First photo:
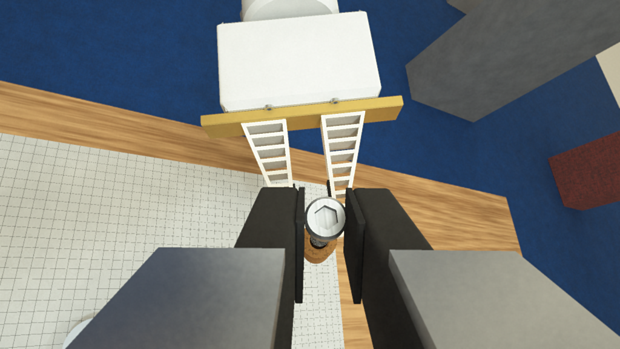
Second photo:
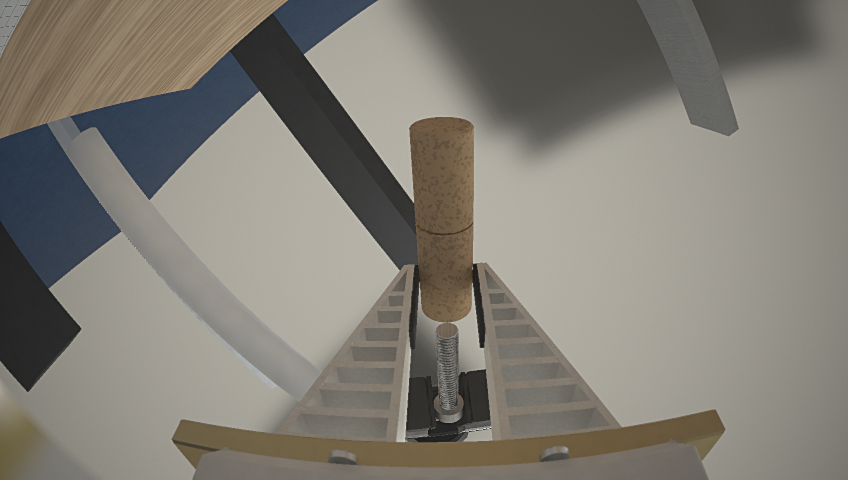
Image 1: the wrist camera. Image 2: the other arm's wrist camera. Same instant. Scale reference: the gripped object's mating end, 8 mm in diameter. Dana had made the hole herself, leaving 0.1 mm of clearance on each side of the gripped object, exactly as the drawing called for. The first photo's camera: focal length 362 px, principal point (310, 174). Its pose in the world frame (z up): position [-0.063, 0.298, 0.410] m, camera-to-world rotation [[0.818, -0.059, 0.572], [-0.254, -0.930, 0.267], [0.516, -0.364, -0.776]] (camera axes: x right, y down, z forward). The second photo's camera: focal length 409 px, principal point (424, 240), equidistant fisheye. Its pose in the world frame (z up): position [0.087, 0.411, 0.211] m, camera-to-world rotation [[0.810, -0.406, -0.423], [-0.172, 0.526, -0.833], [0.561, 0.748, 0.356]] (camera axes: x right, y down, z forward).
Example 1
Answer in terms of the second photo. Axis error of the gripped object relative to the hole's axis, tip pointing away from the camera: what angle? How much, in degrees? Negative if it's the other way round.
0
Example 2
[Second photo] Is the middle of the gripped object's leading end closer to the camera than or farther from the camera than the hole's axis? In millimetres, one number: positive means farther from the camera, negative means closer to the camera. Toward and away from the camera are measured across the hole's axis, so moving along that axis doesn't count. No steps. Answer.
0
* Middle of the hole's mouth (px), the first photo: (318, 239)
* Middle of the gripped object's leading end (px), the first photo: (319, 237)
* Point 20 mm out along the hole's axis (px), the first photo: (320, 234)
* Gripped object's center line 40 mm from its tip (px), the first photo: (324, 222)
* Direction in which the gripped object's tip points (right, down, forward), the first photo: [-0.01, 0.28, 0.96]
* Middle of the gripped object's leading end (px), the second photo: (447, 329)
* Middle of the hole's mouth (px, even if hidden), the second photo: (446, 305)
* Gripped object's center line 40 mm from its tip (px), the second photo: (448, 399)
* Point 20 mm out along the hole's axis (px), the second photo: (447, 347)
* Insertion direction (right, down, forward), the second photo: [-0.05, -0.85, -0.53]
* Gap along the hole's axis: 11 mm
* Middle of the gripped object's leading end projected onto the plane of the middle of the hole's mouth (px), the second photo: (446, 305)
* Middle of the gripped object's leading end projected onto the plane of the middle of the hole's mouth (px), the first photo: (318, 239)
